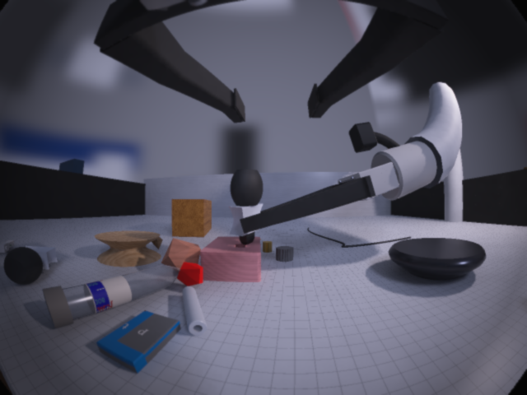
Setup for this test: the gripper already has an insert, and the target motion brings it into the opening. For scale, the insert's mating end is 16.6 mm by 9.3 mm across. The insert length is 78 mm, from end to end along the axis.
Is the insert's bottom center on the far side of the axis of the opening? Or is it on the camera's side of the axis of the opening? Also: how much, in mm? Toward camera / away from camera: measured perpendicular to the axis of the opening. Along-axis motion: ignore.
Can't tell exactly from this view: somewhere between 3.0 mm to the camera's side and 19.0 mm to the far side. I'd look again from closer, or from another side.
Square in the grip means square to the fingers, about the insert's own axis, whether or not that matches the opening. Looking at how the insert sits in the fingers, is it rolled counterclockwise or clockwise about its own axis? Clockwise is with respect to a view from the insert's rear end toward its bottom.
Clockwise
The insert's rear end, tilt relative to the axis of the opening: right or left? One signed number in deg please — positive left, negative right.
0
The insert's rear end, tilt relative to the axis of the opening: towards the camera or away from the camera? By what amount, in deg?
Towards, 6°
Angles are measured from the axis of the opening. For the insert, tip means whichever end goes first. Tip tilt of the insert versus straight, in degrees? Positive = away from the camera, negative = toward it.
+6°
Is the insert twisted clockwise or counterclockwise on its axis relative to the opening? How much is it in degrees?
Can't tell exactly from this view: somewhere between 50° clockwise and 19° clockwise. I'd look again from closer, or from another side.
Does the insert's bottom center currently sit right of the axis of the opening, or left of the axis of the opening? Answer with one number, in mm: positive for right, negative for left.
7.4
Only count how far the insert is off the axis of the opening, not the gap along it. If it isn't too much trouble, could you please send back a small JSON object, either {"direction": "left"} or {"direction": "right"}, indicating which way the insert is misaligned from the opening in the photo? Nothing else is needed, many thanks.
{"direction": "right"}
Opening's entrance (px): [240, 245]
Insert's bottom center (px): [247, 243]
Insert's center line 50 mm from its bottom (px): [247, 197]
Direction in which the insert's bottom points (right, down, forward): [0.00, 1.00, 0.06]
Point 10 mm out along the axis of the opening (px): [240, 236]
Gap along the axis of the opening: 0.8 mm
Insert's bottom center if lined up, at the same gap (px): [240, 244]
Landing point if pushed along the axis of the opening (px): [247, 243]
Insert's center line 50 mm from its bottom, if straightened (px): [246, 197]
